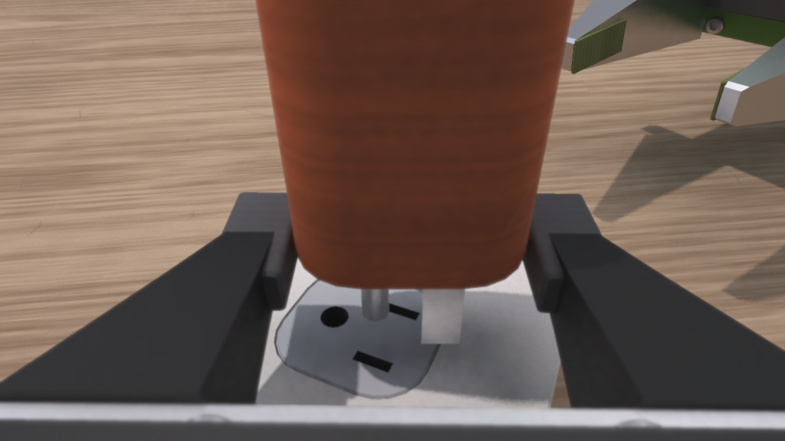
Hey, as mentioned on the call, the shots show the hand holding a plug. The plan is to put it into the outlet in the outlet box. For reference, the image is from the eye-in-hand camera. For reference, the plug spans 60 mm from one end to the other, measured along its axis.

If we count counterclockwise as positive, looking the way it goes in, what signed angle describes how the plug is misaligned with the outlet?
23°
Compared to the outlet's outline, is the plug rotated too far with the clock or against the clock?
against
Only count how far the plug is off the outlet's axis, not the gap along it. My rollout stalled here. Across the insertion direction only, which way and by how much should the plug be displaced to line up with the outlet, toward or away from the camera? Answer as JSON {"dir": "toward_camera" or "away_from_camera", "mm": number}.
{"dir": "away_from_camera", "mm": 1}
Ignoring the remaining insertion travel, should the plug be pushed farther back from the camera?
Yes.
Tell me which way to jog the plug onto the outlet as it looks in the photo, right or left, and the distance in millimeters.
Left, 8 millimeters
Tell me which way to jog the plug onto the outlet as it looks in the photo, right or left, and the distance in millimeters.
Left, 8 millimeters
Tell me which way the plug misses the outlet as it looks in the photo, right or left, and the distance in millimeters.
Right, 8 millimeters
